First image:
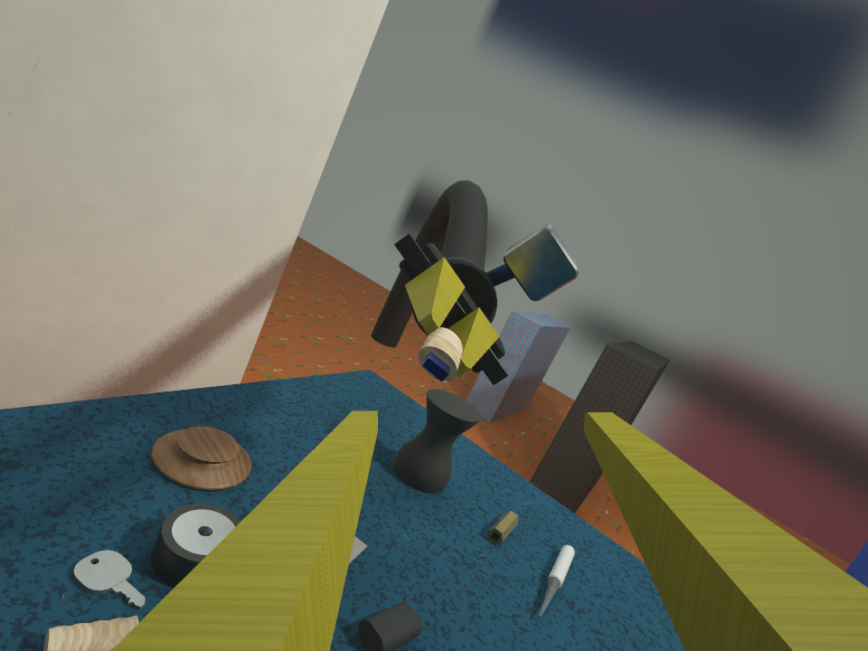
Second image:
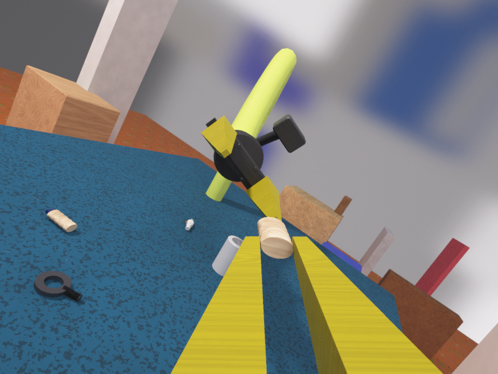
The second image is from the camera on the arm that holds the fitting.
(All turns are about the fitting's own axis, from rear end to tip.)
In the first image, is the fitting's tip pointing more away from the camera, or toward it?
toward
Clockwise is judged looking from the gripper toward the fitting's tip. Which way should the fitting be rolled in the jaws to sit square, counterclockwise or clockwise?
counterclockwise
